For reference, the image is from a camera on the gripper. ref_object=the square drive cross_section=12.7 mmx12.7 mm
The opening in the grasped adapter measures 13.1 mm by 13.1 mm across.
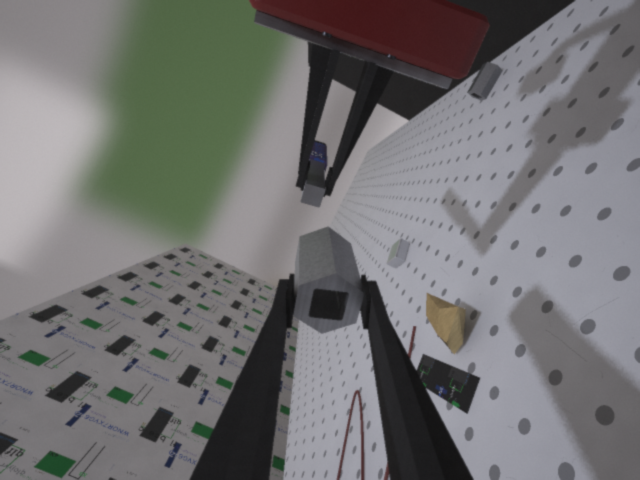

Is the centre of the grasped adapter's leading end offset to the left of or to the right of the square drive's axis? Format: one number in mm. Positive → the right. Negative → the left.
6.2
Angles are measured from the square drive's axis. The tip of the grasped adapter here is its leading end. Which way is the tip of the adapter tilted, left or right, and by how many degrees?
Left, 3 degrees
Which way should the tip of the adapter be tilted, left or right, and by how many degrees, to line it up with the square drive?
Right, 3 degrees
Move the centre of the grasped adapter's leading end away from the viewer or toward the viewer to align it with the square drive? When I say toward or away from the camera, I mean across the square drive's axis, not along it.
toward
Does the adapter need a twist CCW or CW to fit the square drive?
It needs a 7° twist CW.
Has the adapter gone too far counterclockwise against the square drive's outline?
Yes
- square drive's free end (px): (312, 195)
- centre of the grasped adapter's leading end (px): (322, 252)
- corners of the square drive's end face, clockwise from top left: (305, 183), (325, 189), (319, 207), (300, 202)
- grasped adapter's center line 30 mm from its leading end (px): (326, 289)
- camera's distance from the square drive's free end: 21.8 cm
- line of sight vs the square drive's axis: 19 degrees
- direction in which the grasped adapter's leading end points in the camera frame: [-0.04, -0.46, 0.89]
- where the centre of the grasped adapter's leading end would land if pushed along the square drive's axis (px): (322, 205)
